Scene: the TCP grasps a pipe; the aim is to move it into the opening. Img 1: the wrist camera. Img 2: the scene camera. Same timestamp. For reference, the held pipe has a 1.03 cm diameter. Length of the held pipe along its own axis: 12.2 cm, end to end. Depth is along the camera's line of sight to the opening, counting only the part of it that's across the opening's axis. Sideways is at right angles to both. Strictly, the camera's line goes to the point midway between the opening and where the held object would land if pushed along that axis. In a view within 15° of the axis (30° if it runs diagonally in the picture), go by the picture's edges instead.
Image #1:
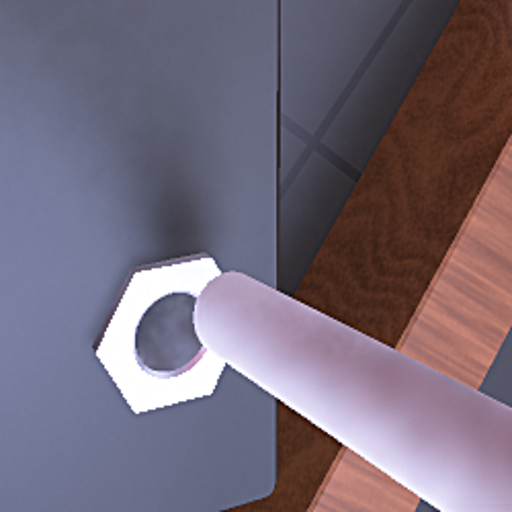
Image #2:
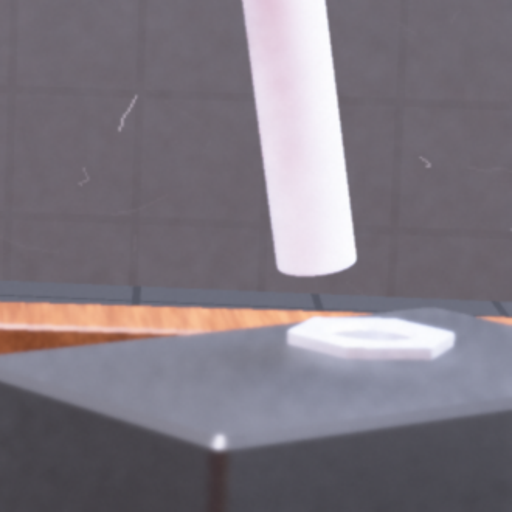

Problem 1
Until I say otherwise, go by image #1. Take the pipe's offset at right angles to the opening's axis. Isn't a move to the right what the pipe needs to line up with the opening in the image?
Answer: No
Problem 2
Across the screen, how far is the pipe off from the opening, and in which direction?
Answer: 7.2 mm to the right
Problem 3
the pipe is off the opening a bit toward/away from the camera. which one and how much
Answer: toward, 2.9 mm
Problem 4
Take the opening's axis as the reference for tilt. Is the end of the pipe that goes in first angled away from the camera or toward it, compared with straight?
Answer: away
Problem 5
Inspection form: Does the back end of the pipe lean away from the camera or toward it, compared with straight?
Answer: The back end leans 11° toward the camera.
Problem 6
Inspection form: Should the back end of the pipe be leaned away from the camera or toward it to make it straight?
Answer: The back end should be leaned 11° away from the camera.
